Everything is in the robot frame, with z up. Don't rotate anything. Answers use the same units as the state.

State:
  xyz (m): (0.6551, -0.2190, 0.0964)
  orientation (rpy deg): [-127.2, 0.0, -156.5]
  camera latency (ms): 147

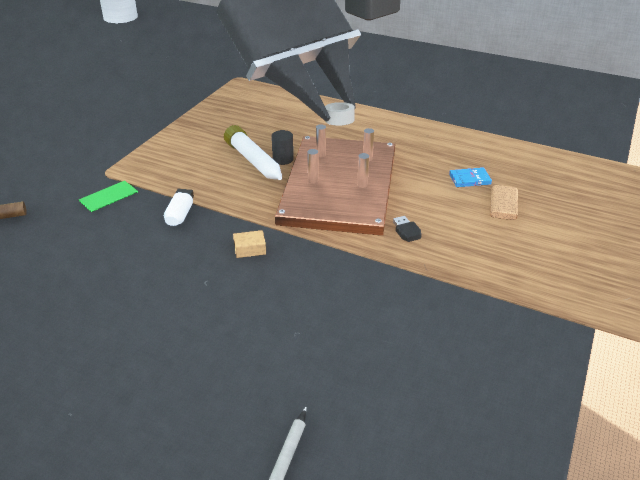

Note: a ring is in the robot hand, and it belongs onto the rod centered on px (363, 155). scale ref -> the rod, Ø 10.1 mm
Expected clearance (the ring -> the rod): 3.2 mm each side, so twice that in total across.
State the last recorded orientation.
[-127.2, 0.0, -156.5]
